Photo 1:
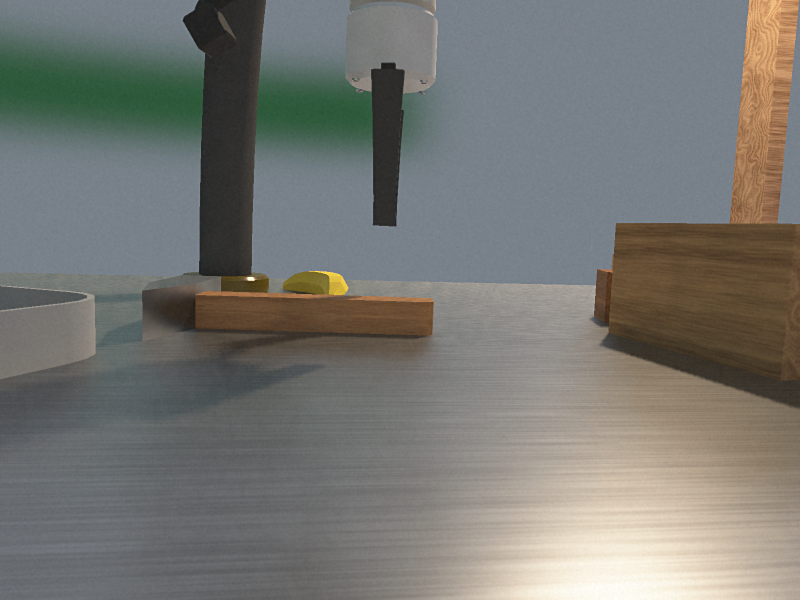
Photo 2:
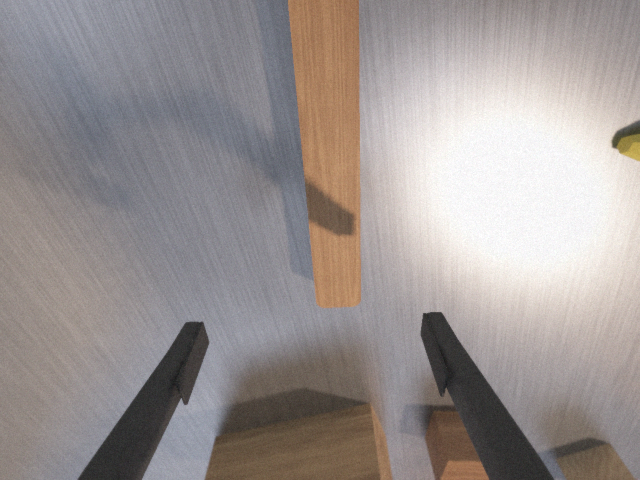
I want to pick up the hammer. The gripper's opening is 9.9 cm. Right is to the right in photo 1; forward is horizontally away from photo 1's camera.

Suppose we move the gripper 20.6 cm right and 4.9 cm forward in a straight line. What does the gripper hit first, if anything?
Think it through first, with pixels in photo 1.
Path of the gripper's tip: (386, 226) to (654, 234)
Height above the table: 7.6 cm to 7.6 cm
After 18.4 cm, a finger hits the block at (657, 223).
Answer: The block
